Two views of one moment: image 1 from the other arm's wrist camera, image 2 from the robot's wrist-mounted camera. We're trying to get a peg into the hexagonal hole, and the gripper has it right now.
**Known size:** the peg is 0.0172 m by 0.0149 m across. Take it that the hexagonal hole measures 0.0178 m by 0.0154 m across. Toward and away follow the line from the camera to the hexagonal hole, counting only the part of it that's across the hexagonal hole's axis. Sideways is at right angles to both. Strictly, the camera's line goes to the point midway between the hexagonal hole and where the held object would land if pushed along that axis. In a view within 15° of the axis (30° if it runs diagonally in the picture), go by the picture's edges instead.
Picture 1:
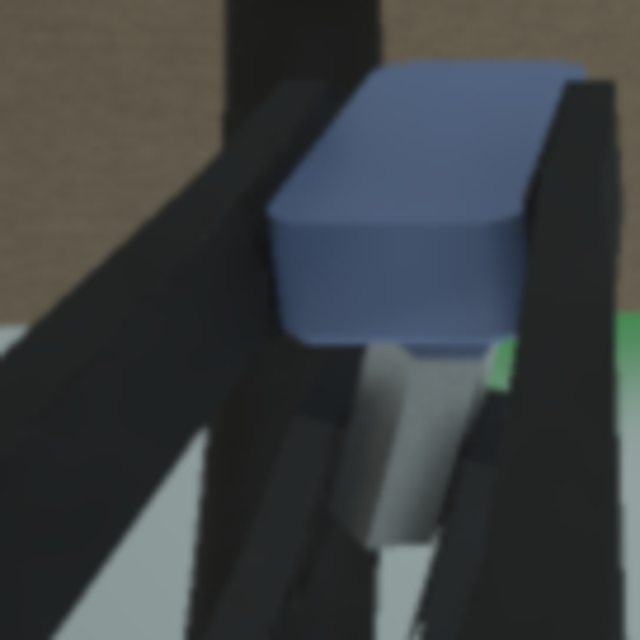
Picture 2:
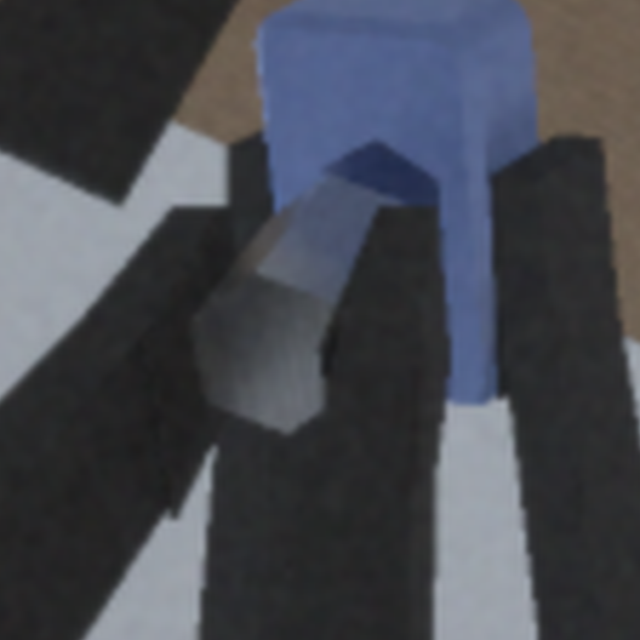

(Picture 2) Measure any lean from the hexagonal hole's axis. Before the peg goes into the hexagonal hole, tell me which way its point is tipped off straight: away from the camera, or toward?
Away
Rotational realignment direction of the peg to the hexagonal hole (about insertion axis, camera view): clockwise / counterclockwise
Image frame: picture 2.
clockwise
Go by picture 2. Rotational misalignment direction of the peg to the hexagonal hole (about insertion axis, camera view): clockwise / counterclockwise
counterclockwise
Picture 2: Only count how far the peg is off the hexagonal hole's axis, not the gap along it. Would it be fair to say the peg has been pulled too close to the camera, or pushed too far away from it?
pulled
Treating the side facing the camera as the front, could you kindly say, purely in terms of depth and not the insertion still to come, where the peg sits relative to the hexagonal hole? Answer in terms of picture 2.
In front of it
